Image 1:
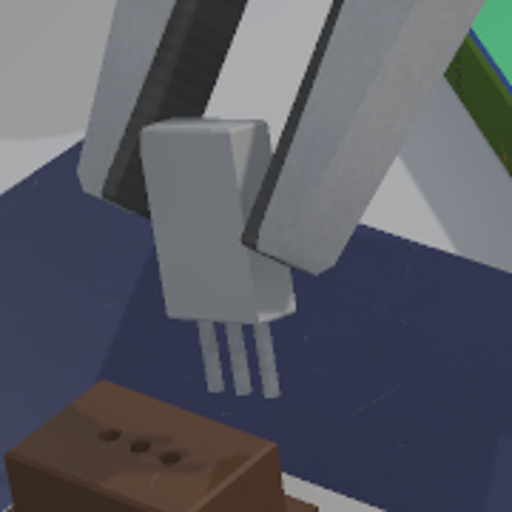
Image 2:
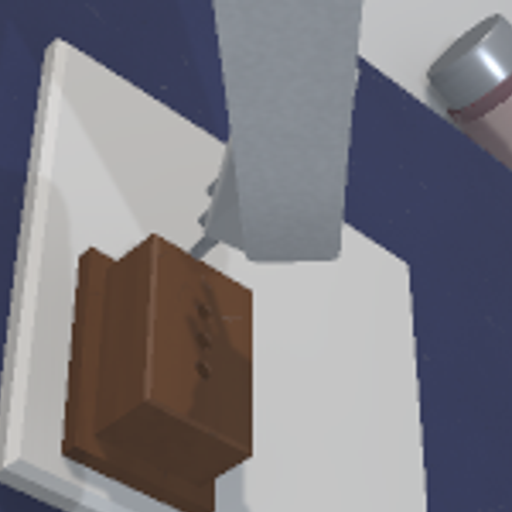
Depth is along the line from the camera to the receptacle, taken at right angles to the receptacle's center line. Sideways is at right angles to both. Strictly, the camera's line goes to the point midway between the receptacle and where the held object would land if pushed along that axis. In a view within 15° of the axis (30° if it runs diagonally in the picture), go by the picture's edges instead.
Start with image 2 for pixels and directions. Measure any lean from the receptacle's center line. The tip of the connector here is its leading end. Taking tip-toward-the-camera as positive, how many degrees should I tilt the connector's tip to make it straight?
21 degrees

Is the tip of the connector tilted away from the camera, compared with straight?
Yes

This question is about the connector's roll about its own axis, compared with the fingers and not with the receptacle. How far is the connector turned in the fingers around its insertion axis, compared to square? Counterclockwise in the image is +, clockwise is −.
-6°

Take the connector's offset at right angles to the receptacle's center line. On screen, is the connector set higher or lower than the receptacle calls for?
higher

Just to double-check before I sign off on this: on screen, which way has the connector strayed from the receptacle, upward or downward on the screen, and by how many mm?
Upward, 9.2 mm

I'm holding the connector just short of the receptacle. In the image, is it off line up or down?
up
